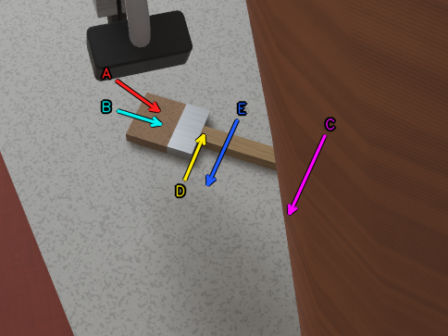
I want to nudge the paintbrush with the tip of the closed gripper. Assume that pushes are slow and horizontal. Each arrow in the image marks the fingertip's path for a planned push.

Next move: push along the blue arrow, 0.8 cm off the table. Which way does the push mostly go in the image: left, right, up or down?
down

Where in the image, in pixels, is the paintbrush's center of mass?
[203, 136]

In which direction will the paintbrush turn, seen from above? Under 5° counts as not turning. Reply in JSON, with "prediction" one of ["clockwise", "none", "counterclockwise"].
{"prediction": "clockwise"}
